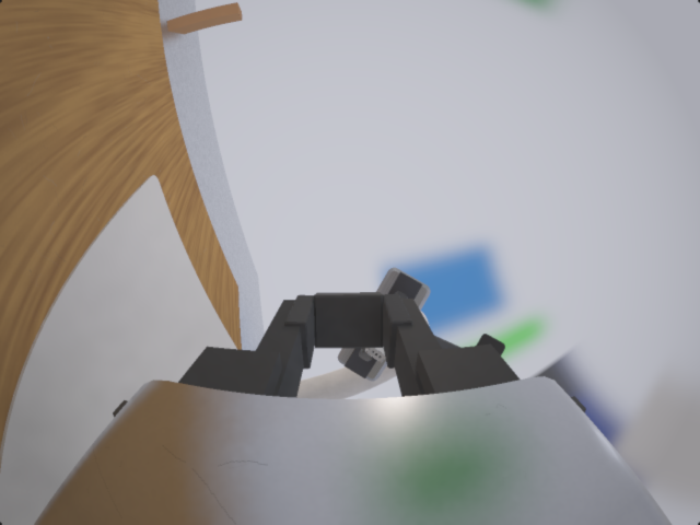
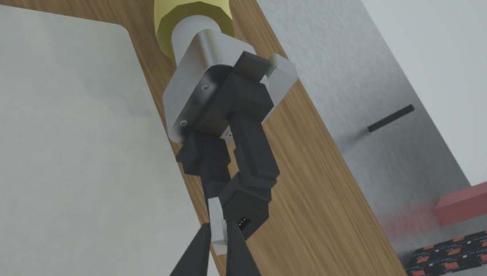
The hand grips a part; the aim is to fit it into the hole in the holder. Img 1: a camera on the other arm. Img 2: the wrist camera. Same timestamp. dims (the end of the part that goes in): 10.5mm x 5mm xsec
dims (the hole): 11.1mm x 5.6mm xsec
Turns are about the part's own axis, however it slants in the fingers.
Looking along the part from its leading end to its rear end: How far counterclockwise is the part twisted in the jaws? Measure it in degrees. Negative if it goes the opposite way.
-7.9
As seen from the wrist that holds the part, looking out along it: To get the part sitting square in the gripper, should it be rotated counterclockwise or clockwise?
Clockwise
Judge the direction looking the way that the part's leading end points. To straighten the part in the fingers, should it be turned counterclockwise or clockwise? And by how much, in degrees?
Clockwise, 7.9°
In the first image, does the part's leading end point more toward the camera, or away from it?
Toward
